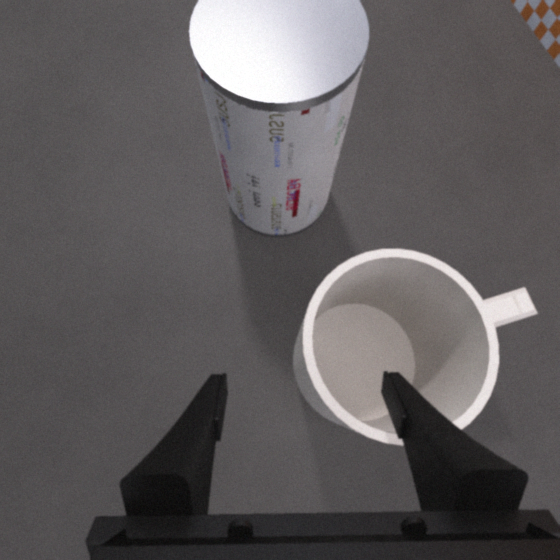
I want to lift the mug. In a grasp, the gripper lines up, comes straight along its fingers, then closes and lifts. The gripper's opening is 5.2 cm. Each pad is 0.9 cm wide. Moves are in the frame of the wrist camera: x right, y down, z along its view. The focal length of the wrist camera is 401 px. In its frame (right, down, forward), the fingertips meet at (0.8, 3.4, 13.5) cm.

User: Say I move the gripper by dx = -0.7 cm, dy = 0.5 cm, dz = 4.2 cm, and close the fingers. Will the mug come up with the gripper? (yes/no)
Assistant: no

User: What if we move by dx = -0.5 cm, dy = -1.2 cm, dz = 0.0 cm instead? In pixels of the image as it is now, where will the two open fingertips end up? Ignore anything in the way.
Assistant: (213, 346) and (367, 344)

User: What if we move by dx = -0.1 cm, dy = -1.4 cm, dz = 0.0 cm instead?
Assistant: (223, 342) and (377, 340)

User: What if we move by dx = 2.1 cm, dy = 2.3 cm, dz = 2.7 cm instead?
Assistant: (288, 423) and (416, 422)
